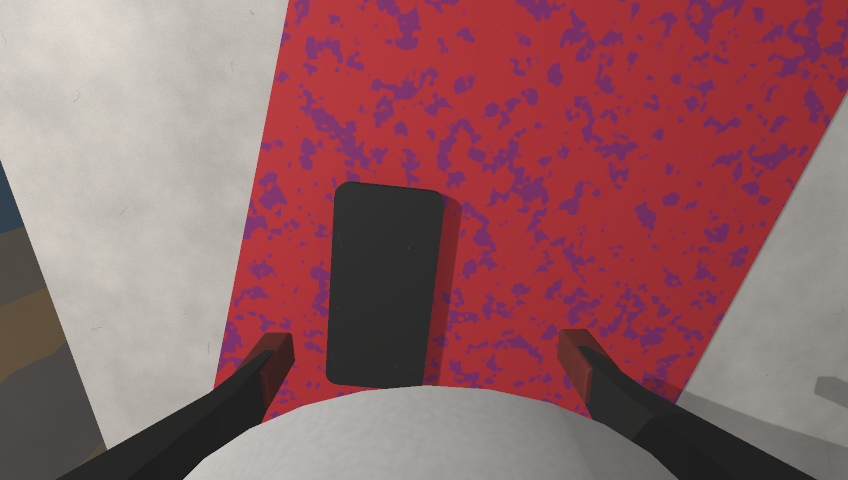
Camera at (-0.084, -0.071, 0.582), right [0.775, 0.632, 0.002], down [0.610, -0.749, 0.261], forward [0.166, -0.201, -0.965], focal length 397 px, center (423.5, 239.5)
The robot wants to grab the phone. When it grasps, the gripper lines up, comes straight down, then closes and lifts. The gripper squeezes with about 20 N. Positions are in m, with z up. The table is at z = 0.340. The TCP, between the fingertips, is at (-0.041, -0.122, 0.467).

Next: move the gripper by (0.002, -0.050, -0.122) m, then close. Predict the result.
It's held firmly, and lifts cleanly.

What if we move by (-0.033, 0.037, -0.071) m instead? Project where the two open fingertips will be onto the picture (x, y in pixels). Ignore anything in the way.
(327, 170) and (511, 168)

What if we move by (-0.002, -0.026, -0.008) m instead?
(254, 382) and (494, 379)

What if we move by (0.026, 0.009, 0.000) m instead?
(375, 373) and (633, 370)

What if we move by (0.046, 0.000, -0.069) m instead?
(411, 328) and (579, 326)

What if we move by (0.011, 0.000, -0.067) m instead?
(356, 289) and (529, 286)

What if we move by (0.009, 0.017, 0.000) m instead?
(345, 326) and (613, 323)

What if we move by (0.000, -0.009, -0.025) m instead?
(301, 329) and (520, 326)

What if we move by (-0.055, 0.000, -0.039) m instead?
(208, 216) and (424, 214)
